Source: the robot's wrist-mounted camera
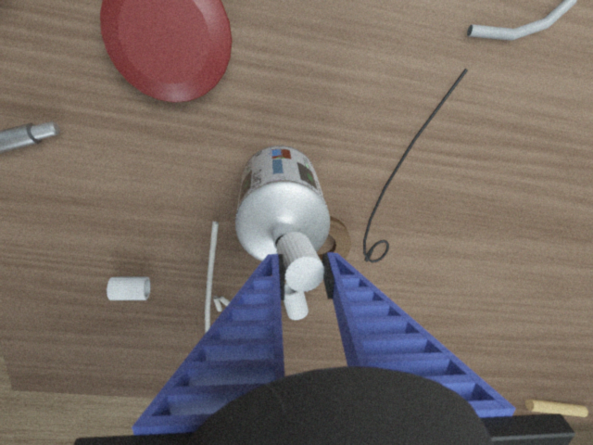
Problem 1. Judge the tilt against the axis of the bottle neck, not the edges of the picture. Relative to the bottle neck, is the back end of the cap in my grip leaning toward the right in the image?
Yes

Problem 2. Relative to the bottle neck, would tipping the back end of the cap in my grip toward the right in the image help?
No

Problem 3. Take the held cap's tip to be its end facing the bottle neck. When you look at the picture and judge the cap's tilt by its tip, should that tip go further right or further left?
The tip should go further right.

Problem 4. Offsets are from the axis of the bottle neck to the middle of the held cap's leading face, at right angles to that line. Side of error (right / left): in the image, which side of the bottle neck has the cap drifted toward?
Right

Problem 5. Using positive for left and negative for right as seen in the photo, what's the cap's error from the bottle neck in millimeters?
-4.0 mm

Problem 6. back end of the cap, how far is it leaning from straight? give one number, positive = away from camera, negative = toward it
-5°

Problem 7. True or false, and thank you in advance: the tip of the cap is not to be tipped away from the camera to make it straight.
True
